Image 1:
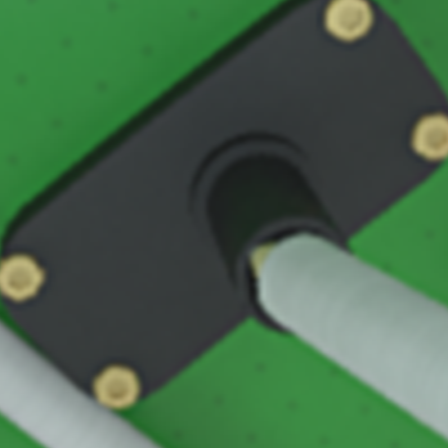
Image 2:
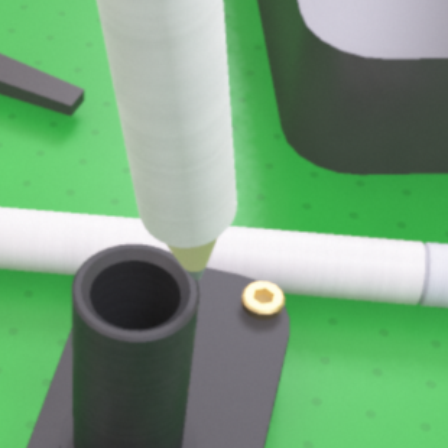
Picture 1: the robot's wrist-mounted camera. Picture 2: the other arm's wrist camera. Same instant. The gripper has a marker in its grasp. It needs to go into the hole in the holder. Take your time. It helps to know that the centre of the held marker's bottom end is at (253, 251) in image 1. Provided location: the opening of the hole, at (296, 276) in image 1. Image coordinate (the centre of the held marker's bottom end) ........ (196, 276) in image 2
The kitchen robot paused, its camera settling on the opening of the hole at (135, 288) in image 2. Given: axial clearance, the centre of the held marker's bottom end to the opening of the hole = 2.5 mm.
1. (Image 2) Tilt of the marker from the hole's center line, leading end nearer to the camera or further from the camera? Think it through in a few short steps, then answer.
If it were straight, the marker would be seen about 41° from end-on
It's seen about 30° from end-on
Its back end leans 41 - 30 = 11° nearer to the camera, so its leading end points further from the camera
=> further
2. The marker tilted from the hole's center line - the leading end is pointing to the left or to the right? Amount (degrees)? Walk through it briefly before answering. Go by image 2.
Leading end at (196, 276)
30 mm back along its center line: (177, 131)
If it were straight, that would be at (217, 90)
The difference has a component of 37.0 px to the left
At about 9.69 px/mm, that's 37.0 / 9.69 = 3.8 mm
Its back end leans asin(3.8 / 30) = 7° that way, so its leading end points to the right
=> right, 7°
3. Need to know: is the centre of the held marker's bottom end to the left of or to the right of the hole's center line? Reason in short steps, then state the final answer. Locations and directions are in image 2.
Leading end at (196, 276), hole at (135, 288)
Gap along the axis ≈ 2.5 mm
Pushed straight in, it lands at (195, 289)
Its miss has a component of 59.6 px to the right
Scale that way ≈ 8.0 px/mm
Offset = 59.6 / 8.0 = 7.4 mm
=> right
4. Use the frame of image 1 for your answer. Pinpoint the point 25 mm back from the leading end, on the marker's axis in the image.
(331, 299)
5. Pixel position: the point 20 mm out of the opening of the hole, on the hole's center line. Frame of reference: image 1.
(322, 328)
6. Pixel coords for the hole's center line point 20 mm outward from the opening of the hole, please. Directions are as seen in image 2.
(141, 175)
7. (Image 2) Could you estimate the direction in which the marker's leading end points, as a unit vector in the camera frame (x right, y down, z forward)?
[0.17, 0.49, 0.85]
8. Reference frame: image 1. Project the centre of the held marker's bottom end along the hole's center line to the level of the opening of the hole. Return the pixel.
(251, 245)
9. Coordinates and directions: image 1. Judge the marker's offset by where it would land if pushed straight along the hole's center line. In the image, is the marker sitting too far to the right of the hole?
No
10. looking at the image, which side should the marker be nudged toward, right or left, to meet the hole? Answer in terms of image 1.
right
